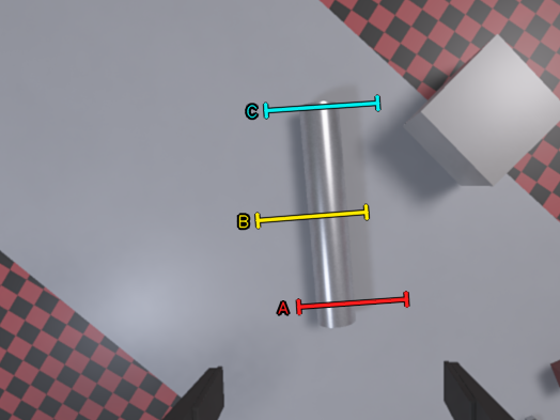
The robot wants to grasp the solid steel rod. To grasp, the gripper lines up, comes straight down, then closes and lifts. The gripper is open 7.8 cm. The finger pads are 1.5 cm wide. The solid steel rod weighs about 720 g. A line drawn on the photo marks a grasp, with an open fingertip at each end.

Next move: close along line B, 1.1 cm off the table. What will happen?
It's held firmly, and lifts cleanly.
